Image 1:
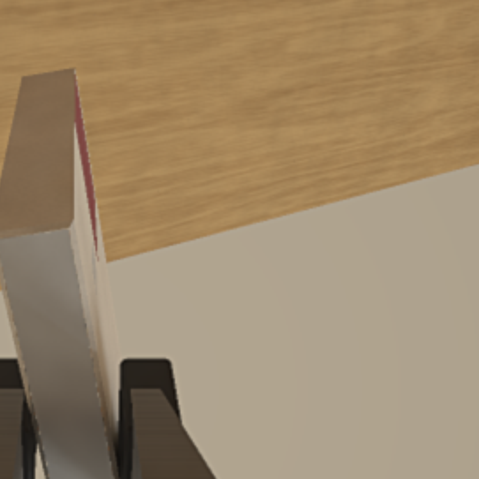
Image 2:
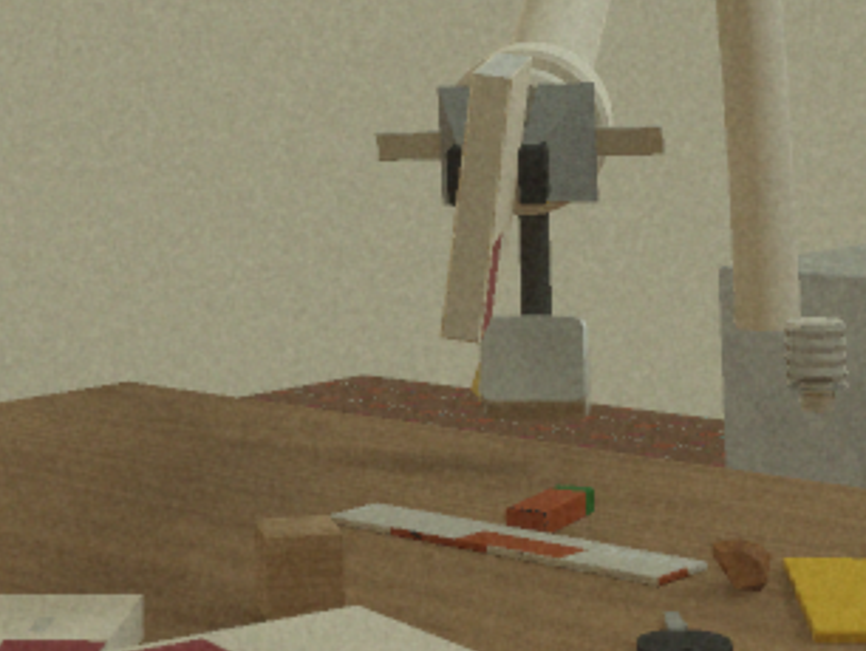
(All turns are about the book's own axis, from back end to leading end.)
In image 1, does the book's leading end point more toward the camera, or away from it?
away
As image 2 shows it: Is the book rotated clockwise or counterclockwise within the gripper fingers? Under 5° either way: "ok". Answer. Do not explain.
clockwise
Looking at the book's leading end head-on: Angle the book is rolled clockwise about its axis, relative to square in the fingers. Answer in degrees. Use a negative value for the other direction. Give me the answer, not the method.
9
